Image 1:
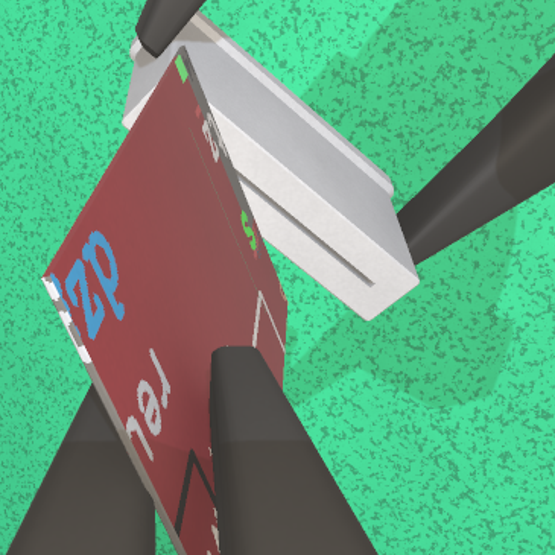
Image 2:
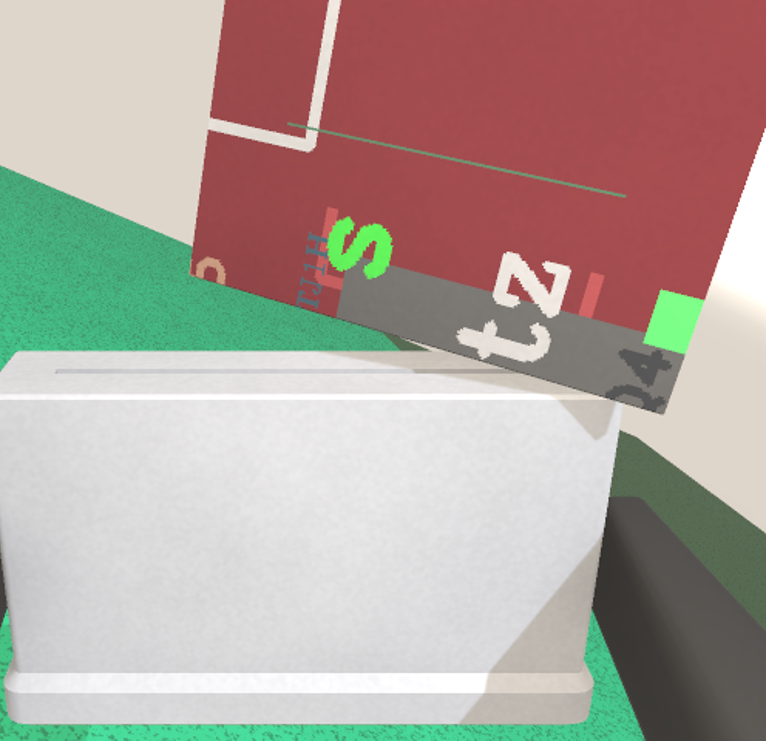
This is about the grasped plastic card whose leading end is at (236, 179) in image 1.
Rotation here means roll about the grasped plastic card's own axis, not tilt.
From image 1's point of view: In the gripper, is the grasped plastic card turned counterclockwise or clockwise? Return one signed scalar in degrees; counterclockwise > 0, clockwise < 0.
23
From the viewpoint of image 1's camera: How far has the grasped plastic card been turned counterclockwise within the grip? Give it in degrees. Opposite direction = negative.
23
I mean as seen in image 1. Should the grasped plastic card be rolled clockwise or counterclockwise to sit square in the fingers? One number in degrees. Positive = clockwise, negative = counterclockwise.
23
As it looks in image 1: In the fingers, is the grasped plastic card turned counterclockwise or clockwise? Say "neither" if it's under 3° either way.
Counterclockwise
